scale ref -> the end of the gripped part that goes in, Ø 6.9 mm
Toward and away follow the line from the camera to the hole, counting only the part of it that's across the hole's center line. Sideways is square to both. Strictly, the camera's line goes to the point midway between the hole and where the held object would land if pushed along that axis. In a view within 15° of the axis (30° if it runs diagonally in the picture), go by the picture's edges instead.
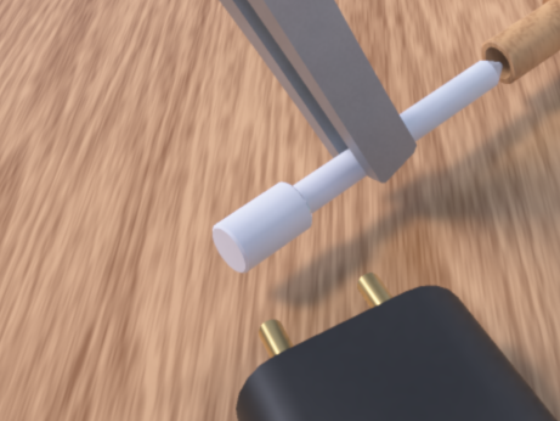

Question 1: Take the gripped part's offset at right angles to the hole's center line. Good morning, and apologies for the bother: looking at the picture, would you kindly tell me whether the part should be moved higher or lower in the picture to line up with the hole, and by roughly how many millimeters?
Higher, by 0.7 mm
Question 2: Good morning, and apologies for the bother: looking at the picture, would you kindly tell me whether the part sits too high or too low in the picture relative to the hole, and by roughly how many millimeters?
Too low, by 0.7 mm
